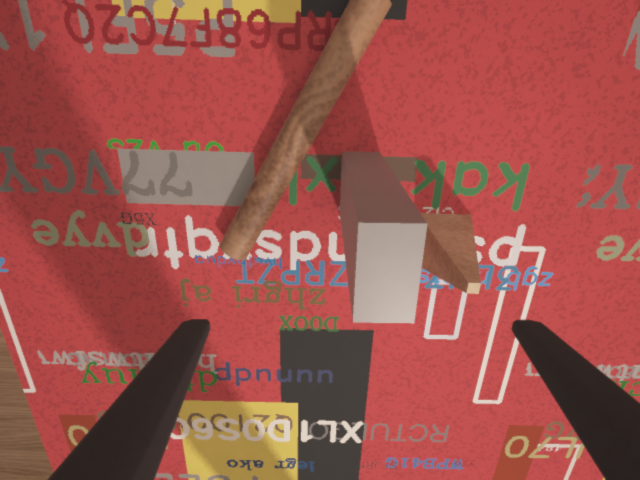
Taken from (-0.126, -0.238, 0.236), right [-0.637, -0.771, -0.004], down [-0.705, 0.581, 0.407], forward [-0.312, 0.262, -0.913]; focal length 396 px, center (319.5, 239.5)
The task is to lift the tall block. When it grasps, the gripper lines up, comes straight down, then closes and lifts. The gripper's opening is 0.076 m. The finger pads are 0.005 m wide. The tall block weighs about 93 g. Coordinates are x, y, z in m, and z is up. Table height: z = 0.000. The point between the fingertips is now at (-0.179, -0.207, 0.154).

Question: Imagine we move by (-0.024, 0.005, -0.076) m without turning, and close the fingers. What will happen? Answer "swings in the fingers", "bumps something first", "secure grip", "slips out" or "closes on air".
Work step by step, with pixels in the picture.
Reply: Open fingertips: (284, 262) and (453, 263)
Their height above the table: 0.078 m
Way in: clear.
The fingers overlap it by 0.037 m from their tips.
Width at the pads: 0.022 m
Once gripped, the pads press on it head-on.
Weight: about 93 g
Center of mass: (369, 217), 0.014 m horizontally from the middle of where it's gripped
The pads can hold that.
Answer: secure grip
